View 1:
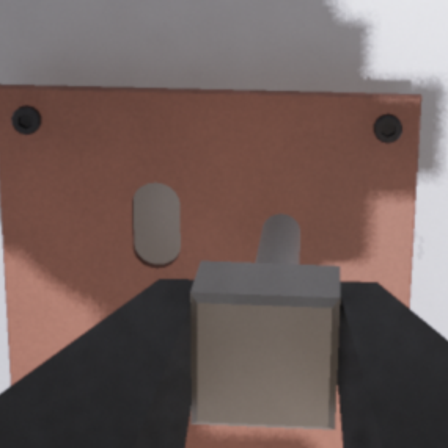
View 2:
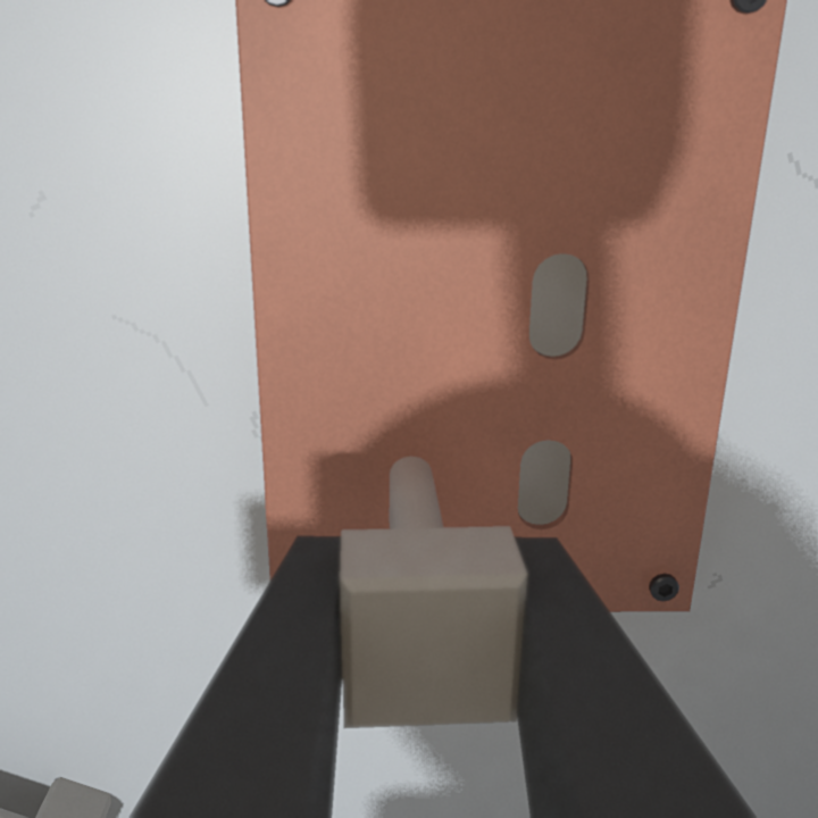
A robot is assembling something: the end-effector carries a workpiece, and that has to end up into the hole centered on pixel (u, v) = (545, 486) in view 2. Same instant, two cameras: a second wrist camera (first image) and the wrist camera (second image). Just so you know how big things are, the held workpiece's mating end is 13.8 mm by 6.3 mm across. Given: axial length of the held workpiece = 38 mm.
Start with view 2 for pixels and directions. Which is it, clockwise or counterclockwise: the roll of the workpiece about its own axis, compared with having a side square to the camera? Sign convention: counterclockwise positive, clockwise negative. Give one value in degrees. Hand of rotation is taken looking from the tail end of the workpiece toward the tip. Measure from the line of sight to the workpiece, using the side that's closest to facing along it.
-8
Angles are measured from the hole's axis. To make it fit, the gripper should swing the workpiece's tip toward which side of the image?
Right
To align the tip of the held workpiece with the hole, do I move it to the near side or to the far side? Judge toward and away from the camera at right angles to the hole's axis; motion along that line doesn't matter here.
far side
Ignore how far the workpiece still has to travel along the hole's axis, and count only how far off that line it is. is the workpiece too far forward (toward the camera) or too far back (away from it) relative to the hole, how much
too far forward, 6.7 mm
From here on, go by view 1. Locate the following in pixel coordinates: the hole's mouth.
[156, 226]
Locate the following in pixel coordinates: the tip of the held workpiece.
[280, 251]
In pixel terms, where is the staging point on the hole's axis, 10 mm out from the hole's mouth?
[147, 249]
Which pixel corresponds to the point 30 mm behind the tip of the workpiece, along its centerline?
[267, 338]
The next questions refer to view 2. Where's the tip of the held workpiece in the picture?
[410, 497]
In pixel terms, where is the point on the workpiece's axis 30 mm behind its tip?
[427, 616]
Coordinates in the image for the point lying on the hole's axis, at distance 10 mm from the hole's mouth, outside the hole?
[557, 516]
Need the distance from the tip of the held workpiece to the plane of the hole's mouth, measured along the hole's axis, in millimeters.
6.5 mm
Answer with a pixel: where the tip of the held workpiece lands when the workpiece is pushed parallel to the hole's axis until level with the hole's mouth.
[409, 478]
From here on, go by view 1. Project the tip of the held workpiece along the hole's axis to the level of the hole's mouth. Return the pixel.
[281, 236]
